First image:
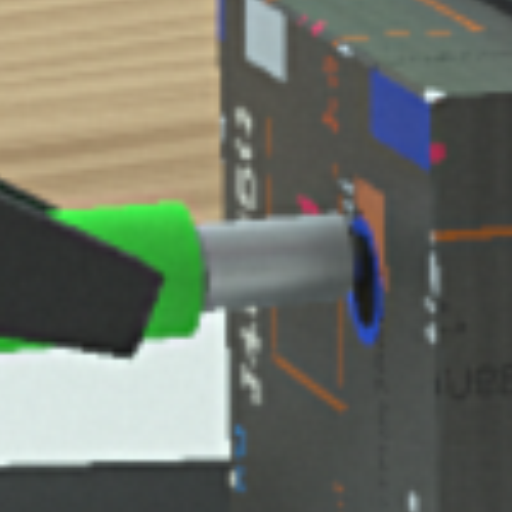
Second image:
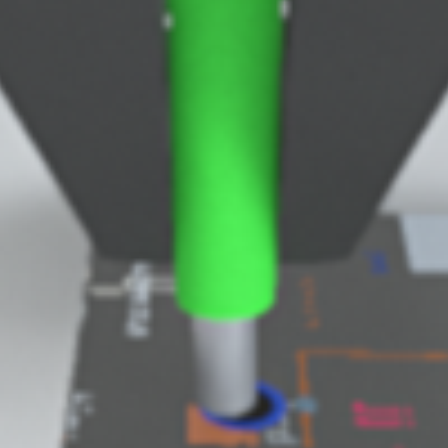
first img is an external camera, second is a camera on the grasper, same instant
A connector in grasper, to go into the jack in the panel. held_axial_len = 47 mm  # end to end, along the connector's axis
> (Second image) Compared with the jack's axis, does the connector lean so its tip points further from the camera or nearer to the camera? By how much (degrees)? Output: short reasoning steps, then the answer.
Tip at (224, 405)
30 mm back along its center line: (224, 56)
If it were straight, that would be at (237, 57)
The difference has a component of 0.4 px further from the camera
At about 5.16 px/mm, that's 0.4 / 5.16 = 0.1 mm
Its rear end leans asin(0.1 / 30) = 0° that way
=> 0°
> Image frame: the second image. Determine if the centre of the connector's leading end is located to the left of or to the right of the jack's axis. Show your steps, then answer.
Tip at (224, 405), jack at (242, 405)
Gap along the axis ≈ 1.2 mm
Pushed straight in, it lands at (224, 416)
Its miss has a component of 17.8 px to the left
Scale that way ≈ 10.62 px/mm
Offset = 17.8 / 10.62 = 1.7 mm
=> Left
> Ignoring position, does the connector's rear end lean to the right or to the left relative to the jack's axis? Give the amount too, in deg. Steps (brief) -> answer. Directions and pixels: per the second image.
Tip at (224, 405)
30 mm back along its center line: (224, 56)
If it were straight, that would be at (237, 57)
The difference has a component of 13.0 px to the left
At about 13.34 px/mm, that's 13.0 / 13.34 = 1.0 mm
Its rear end leans asin(1.0 / 30) = 2° that way, so its tip points to the right
=> 2° left
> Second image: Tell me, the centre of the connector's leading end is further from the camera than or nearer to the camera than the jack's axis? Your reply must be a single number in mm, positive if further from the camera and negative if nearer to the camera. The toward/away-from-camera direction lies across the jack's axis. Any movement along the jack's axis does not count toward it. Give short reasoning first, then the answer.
The second image: tip at (224, 405), jack at (242, 405)
The first image: tip at (352, 255), jack at (364, 280)
Let g be the gap along the axis, d the offset away from the second image's camera, and s the offset to the right in the second image
s ≈ -1.7 mm
In the second image it looks -0.2 mm out along the axis: 0.84 g + 0.55 d = -0.2
In the first image it looks -1.6 mm across the axis (down is positive): 0.97 d - 0.23 s = -1.6
Solving: g = 1.1 mm, d = -2.1 mm
=> -2.1
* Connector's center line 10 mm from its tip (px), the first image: (199, 268)
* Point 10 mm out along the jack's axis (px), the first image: (210, 291)
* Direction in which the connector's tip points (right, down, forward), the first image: [0.91, -0.09, 0.40]
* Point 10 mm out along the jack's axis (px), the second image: (247, 306)
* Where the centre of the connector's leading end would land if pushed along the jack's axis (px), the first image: (370, 254)
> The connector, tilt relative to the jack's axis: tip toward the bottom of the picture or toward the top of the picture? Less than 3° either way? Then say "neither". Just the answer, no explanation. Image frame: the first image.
neither
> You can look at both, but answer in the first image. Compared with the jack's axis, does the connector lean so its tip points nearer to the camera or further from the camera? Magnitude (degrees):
2° further
